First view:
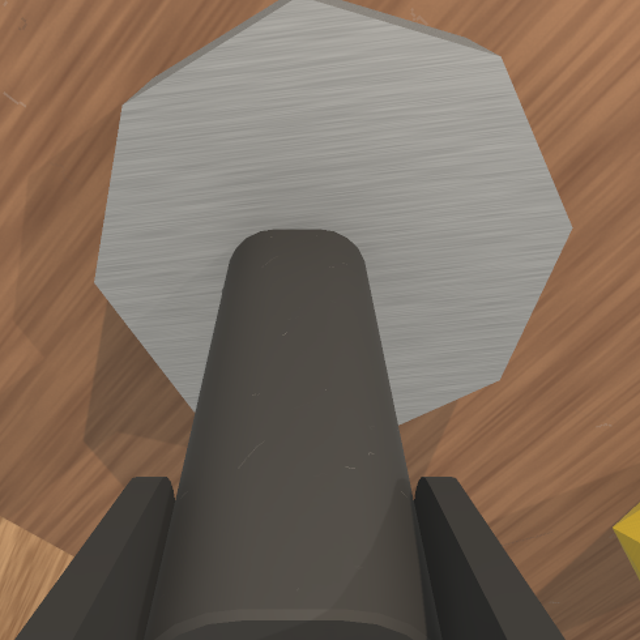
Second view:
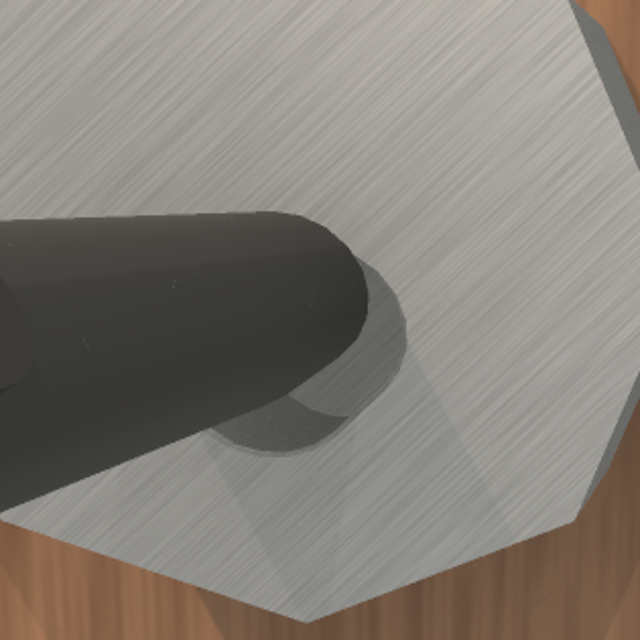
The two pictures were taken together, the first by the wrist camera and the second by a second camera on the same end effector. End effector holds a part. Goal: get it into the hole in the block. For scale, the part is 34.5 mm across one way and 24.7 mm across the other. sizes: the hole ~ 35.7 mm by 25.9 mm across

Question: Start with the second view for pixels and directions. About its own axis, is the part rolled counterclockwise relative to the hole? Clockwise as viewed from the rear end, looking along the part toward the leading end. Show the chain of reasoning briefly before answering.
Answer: Across its leading end, its midline runs from (201, 249) to (311, 371)
Matched to the hole, that would run from (194, 255) to (318, 365)
So it's rolled about 7° clockwise
Answer: No
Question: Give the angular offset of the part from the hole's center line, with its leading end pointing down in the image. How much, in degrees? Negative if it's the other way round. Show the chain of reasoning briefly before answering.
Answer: Leading end at (257, 311)
50 mm back along its center line: (44, 358)
If it were straight, that would be at (44, 358)
The difference has a component of 0.0 px down in the image
At about 9.55 px/mm, that's 0.0 / 9.55 = 0.0 mm
Its rear end leans asin(0.0 / 50) = 0° that way
Answer: 0
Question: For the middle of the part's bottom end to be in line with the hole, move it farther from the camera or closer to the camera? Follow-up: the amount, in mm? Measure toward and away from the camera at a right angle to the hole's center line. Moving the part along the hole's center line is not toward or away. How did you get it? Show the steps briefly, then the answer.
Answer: The second view: leading end at (257, 311), hole at (290, 351)
The first view: leading end at (297, 274), hole at (293, 298)
Let g be the gap along the axis, d the offset away from the second view's camera, and s the offset downward in the second view
s ≈ -7.1 mm
In the second view it looks 1.7 mm out along the axis: 0.4 g + 0.91 d + 0.04 s = 1.7
In the first view it looks -6.0 mm out along the axis: 0.45 g - 0.29 d + 0.85 s = -6.0
Solving: g = 1.2 mm, d = 1.7 mm
Answer: 1.7 mm closer
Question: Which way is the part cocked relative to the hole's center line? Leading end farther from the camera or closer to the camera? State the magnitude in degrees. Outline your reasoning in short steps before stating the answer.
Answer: If it were straight, the part would be seen about 24° from end-on
It's seen about 24° from end-on
Its rear end leans 24 - 24 = 0°
Answer: 0 degrees
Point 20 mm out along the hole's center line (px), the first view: (292, 336)
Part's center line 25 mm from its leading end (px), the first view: (296, 321)
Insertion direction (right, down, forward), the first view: [0.00, -0.45, 0.89]
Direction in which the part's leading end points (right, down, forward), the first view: [0.00, -0.45, 0.89]
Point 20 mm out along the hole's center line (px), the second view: (227, 371)
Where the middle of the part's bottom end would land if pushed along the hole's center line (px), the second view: (261, 310)
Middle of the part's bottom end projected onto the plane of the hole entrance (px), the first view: (297, 272)
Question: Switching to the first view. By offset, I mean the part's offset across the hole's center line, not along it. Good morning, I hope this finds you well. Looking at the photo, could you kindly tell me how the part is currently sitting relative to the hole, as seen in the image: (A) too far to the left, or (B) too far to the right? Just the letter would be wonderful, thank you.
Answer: B
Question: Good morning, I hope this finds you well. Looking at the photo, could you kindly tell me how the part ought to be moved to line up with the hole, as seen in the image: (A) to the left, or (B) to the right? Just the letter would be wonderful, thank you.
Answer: A
